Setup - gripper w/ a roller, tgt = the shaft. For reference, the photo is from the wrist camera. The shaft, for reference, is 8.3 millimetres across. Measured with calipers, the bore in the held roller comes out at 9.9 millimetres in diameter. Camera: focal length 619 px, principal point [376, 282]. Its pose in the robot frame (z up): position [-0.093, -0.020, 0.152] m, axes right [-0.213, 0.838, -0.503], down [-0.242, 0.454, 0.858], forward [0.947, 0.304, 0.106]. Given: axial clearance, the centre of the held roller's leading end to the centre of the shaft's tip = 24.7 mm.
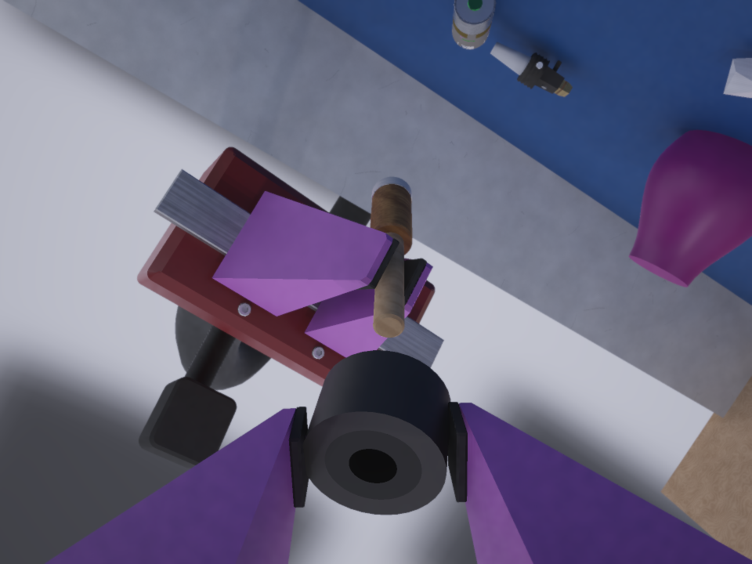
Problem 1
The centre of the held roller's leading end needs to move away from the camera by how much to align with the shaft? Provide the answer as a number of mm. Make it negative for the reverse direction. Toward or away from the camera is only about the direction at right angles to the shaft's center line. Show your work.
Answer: Leading end at [386, 399], shaft at [388, 327]
Gap along the axis ≈ 24.7 mm
Pushed straight on, it lands at [388, 328]
Its miss has a component of 1.2 px away from the camera
Scale that way ≈ 2.9 px/mm
Offset = 1.2 / 2.9 = 0.4 mm
So: -0.4

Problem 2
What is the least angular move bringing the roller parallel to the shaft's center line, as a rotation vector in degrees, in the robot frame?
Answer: [-4, 0, -8]

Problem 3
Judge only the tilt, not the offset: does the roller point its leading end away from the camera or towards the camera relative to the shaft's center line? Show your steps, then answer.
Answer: Leading end at [386, 399]
10 mm back along its center line: [379, 431]
If it were straight, that would be at [385, 434]
The difference has a component of 2.6 px towards the camera
At about 3.04 px/mm, that's 2.6 / 3.04 = 0.9 mm
Its back end leans asin(0.9 / 10) = 5° that way, so its leading end points away from the camera
So: away

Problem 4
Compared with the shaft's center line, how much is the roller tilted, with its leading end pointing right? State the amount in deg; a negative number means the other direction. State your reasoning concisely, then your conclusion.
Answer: Leading end at [386, 399]
10 mm back along its center line: [379, 431]
If it were straight, that would be at [385, 434]
The difference has a component of 5.6 px left
At about 4.63 px/mm, that's 5.6 / 4.63 = 1.2 mm
Its back end leans asin(1.2 / 10) = 7° that way, so its leading end points right
So: 7

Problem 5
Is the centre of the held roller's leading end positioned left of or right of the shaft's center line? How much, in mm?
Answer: left, 0.2 mm

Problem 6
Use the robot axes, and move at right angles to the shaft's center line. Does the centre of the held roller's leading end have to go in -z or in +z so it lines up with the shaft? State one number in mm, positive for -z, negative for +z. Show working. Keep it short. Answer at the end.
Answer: Move right ≈ 0.2 mm, along [-0.24, 0.84, -0.48]
Move away from the camera ≈ -0.4 mm, along [0.37, 0.54, 0.75]
z: 0.2 × -0.48 + -0.4 × 0.75 = -0.4 mm
So: 0.4

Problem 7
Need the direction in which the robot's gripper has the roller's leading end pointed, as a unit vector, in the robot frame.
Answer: [0.89, 0.15, -0.43]

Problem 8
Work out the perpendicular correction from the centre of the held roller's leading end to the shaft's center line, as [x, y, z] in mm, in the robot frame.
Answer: [-0.2, -0.1, -0.4]

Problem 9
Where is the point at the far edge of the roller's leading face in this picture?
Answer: [384, 445]

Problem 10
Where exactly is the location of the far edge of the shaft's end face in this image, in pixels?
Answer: [388, 337]

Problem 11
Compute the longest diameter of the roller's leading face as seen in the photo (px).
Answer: 129 px

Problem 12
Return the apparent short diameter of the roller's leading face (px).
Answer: 96 px

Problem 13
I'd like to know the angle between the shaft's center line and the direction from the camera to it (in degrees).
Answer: 41°

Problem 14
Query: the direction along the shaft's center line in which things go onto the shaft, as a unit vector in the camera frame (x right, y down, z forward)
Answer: [0.03, -0.60, 0.80]

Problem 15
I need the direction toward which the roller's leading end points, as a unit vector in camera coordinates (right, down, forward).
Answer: [0.15, -0.52, 0.84]
